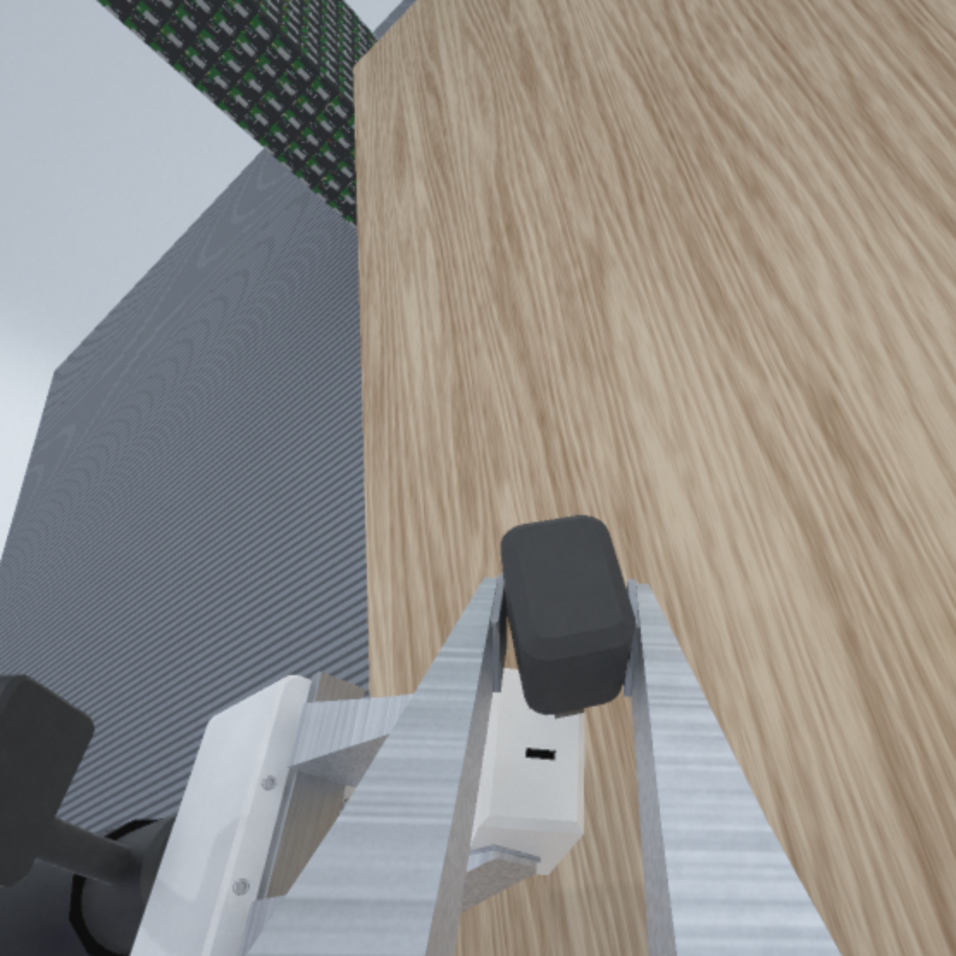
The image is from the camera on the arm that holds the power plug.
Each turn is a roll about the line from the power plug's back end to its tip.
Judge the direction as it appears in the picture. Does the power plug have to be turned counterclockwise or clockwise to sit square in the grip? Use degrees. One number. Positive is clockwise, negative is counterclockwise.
+14
